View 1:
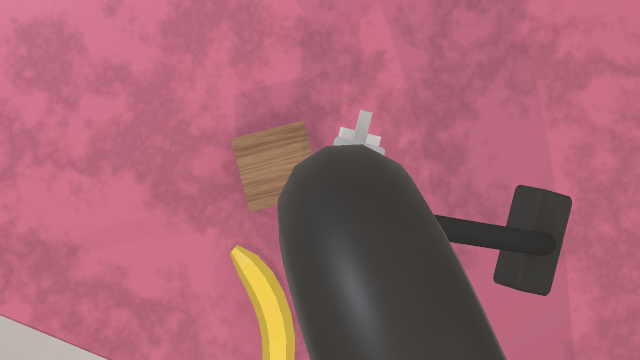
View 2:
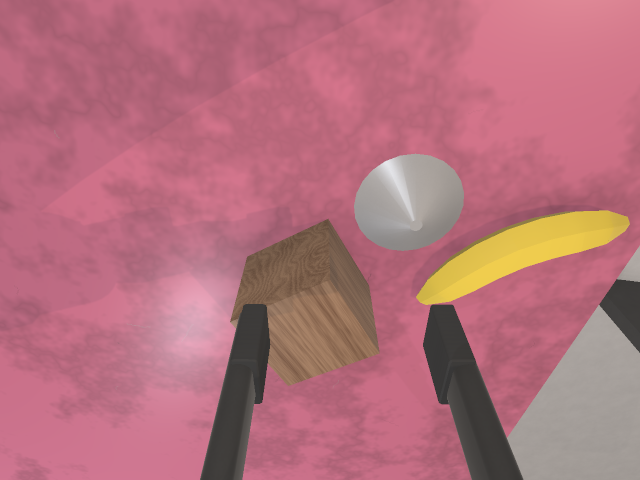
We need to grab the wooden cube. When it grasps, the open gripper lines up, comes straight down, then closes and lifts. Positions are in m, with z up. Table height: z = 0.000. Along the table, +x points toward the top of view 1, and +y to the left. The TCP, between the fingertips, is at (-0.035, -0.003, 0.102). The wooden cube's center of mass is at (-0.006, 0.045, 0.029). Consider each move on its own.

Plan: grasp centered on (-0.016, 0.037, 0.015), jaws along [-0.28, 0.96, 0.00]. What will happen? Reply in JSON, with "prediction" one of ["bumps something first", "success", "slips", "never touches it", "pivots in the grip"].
{"prediction": "bumps something first"}

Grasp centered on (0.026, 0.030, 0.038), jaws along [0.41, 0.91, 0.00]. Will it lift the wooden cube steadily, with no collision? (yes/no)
no

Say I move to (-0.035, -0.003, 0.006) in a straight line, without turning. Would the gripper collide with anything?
Yes
